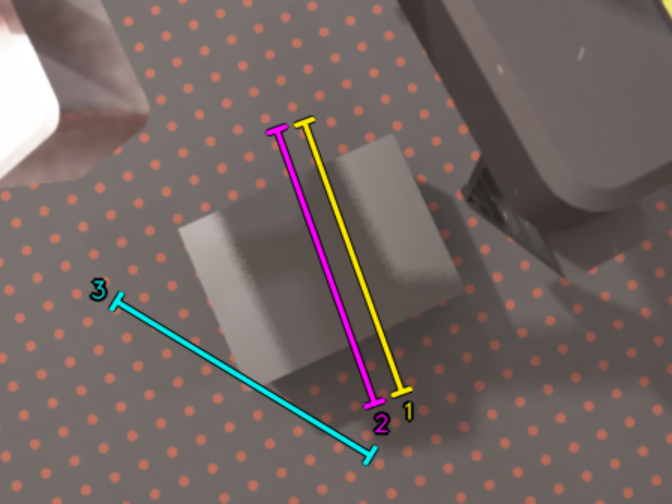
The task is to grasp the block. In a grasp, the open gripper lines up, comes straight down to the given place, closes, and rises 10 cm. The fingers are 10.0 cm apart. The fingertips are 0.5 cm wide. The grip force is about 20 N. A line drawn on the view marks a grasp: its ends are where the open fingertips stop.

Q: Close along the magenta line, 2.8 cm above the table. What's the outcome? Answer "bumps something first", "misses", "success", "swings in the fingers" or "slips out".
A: success
